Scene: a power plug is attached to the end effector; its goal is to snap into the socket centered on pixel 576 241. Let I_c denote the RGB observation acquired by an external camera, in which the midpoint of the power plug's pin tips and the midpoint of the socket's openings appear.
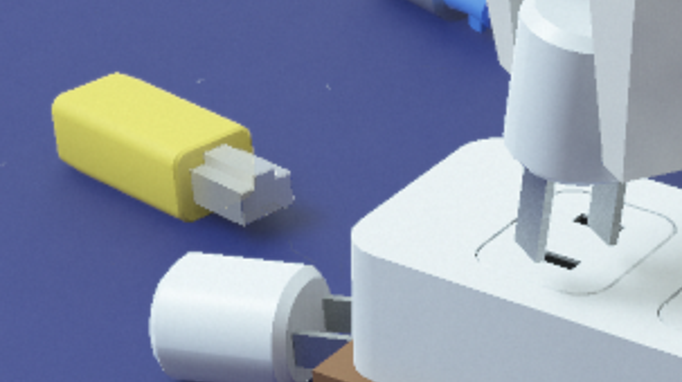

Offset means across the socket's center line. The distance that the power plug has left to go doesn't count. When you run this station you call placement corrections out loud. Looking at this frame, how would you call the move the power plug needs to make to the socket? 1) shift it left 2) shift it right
2
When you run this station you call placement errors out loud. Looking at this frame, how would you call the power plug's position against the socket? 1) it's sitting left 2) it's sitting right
1
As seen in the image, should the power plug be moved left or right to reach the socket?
Right
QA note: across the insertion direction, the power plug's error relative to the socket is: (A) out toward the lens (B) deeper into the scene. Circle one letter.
A
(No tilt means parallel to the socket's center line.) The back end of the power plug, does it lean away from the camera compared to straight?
No
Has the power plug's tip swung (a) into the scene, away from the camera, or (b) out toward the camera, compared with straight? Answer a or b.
a
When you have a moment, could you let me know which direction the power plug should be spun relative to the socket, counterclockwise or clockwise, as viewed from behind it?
Counterclockwise
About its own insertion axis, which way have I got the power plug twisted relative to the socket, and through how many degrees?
Clockwise, through 27 degrees.
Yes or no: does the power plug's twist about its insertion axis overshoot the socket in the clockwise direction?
Yes
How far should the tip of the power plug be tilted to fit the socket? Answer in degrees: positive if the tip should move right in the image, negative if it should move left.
+6°
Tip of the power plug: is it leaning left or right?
Left.
